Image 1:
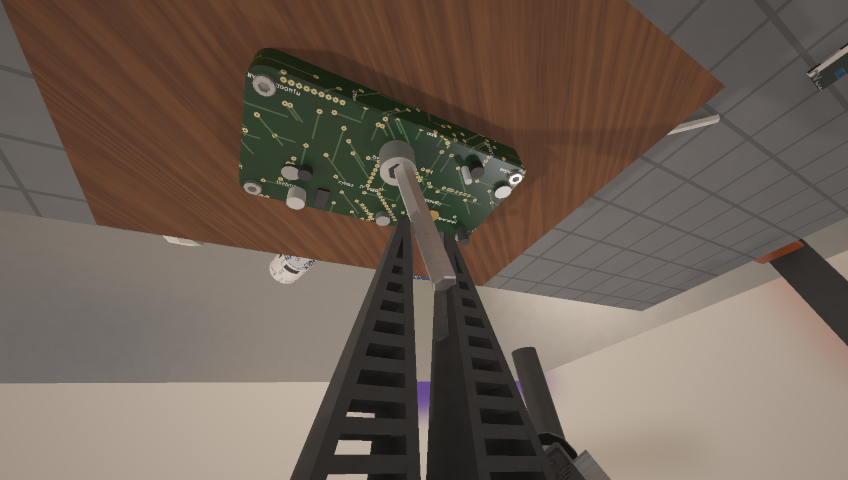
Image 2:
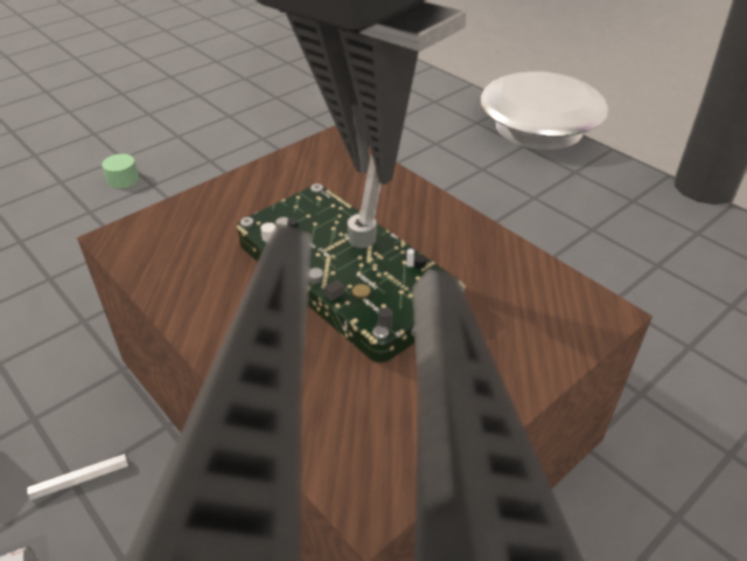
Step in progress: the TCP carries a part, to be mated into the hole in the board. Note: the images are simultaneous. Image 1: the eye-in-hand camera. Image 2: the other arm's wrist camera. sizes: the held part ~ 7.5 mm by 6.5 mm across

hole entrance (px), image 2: (362, 222)
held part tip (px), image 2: (366, 221)
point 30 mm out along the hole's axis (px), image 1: (404, 235)
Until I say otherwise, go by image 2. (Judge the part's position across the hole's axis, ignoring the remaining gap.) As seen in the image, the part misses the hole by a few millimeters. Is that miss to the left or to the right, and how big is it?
To the right, 2.0 mm
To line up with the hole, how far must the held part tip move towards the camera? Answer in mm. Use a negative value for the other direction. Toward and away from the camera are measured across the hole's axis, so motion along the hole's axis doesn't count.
+0.3
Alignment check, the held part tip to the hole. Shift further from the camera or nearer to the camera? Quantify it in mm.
0.3 mm nearer
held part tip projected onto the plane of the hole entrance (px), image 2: (366, 222)
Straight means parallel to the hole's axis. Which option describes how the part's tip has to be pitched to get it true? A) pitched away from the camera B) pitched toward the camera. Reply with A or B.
B
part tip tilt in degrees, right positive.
-9
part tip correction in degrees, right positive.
9
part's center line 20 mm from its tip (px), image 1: (416, 208)
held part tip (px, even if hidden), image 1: (402, 170)
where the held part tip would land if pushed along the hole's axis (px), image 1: (402, 169)
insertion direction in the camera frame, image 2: [0.00, 0.74, 0.68]
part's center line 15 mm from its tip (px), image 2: (371, 196)
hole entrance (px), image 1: (398, 172)
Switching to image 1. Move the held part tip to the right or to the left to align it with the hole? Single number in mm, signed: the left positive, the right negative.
+1.8
